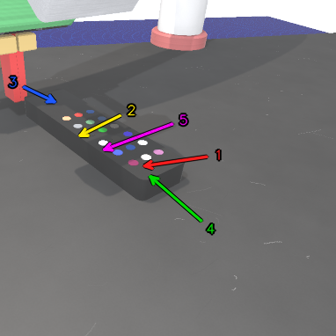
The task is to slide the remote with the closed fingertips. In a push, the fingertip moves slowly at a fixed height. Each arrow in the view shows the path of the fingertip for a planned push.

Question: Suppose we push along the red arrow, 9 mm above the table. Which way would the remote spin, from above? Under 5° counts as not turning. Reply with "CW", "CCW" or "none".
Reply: CW
